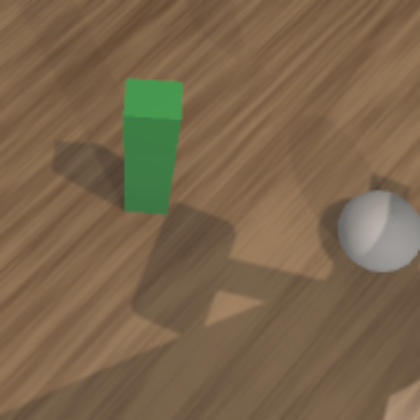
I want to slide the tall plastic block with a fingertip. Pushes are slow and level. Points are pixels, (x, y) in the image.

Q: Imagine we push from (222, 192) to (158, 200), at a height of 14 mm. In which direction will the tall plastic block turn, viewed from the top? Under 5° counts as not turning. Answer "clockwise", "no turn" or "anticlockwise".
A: clockwise
